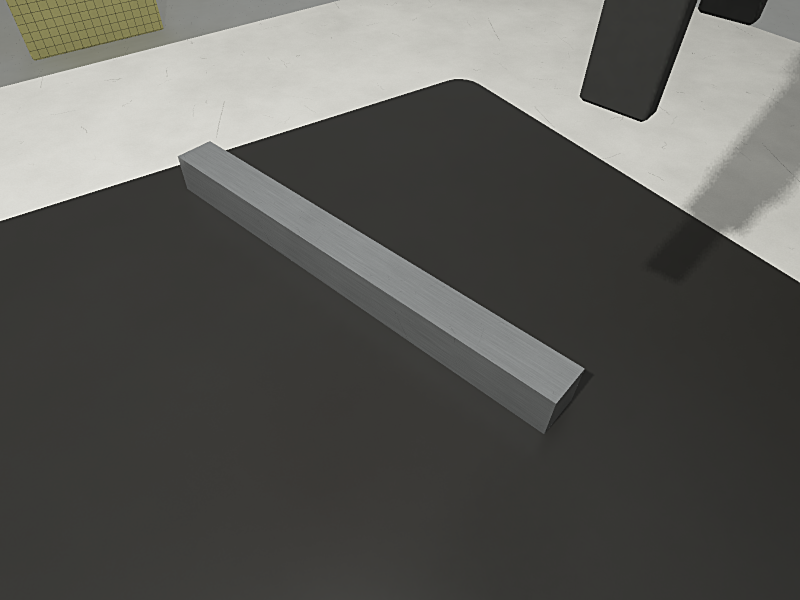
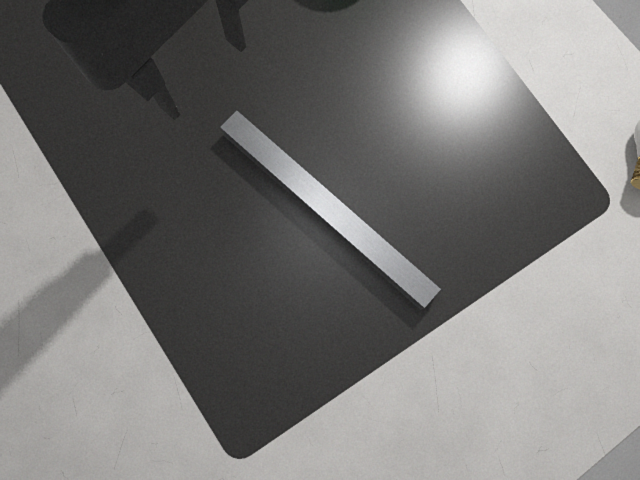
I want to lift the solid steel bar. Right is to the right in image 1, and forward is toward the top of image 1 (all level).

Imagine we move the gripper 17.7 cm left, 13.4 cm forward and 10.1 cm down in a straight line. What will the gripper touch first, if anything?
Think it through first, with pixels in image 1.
Path of the gripper's tip: [678, 56] to [200, 128]
Height above the table: 14.6 cm to 4.4 cm
Nothing is in the way.
Answer: Nothing
